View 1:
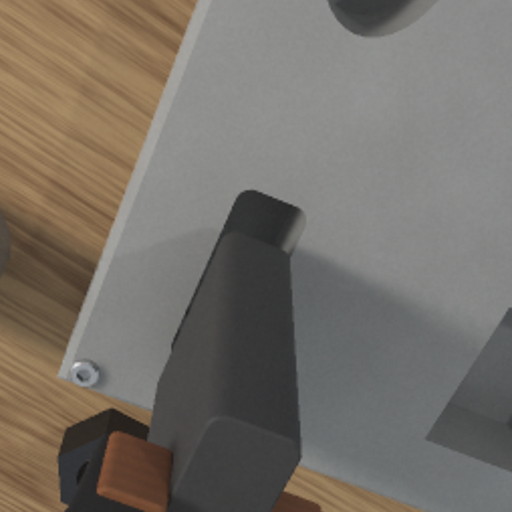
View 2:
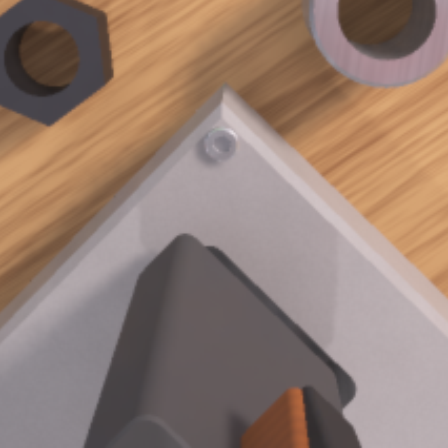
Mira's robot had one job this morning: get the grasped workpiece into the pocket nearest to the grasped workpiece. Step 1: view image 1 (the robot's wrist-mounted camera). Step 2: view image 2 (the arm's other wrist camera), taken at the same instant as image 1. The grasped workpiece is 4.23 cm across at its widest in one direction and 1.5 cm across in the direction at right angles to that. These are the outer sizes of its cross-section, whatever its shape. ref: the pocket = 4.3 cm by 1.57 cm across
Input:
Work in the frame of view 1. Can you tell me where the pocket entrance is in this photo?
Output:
(236, 287)
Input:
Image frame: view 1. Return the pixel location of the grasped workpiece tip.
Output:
(220, 325)
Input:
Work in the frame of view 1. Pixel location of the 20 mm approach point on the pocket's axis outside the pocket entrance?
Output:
(234, 330)
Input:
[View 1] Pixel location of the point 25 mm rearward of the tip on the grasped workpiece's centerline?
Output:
(216, 386)
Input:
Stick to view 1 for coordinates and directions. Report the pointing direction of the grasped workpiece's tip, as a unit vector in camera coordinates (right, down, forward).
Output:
[0.07, -0.51, 0.86]
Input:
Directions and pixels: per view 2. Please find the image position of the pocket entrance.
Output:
(258, 341)
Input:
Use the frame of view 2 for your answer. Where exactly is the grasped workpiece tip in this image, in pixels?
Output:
(236, 330)
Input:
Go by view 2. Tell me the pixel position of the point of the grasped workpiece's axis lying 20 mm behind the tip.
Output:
(235, 380)
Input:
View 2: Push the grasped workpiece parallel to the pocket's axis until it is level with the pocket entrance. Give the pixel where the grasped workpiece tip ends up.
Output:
(237, 316)
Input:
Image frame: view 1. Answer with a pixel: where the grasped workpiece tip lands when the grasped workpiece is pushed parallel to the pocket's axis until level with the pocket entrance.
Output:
(221, 311)
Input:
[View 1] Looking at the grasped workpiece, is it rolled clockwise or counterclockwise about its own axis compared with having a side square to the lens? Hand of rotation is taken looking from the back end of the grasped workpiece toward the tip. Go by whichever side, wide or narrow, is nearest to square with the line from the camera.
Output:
Clockwise
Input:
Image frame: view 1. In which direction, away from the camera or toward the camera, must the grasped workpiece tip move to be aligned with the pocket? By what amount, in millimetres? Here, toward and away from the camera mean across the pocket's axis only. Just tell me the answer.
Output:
6 mm toward
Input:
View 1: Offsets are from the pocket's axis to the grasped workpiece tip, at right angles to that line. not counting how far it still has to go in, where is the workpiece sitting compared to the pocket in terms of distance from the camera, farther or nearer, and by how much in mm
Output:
farther, 6 mm
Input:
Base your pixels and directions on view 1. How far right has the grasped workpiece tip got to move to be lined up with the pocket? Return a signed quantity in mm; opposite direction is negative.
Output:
3
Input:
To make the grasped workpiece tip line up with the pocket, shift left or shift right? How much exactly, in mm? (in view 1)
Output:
3 mm right
